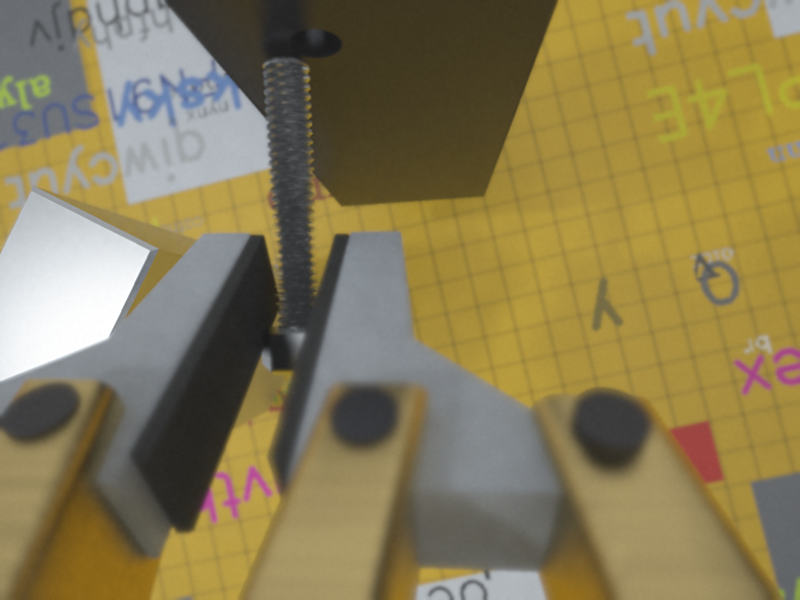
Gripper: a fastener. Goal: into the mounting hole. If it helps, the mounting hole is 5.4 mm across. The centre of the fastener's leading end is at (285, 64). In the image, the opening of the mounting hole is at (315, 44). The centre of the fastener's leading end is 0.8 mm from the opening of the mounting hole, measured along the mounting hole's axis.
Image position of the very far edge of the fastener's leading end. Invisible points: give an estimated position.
(286, 72)

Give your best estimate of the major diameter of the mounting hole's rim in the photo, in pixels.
54 px

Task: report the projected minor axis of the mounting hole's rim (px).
29 px

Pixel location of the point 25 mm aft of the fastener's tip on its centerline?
(298, 299)

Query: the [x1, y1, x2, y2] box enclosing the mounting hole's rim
[288, 29, 342, 58]

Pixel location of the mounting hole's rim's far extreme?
(315, 58)

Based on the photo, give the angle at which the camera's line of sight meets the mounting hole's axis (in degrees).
61°

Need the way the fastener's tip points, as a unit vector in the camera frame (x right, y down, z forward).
[-0.03, -0.99, -0.09]

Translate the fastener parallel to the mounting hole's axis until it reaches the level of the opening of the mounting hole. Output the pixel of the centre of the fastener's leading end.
(285, 57)

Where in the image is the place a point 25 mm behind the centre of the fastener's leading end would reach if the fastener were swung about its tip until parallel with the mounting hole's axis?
(296, 299)

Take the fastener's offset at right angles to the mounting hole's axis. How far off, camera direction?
2.8 mm too far from the camera.

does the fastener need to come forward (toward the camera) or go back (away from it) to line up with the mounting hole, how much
forward, 2.8 mm

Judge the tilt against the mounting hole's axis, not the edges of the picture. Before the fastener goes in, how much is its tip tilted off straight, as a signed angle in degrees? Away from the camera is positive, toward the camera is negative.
-8°

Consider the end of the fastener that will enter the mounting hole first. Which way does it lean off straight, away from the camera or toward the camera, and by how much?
Toward the camera, 8°
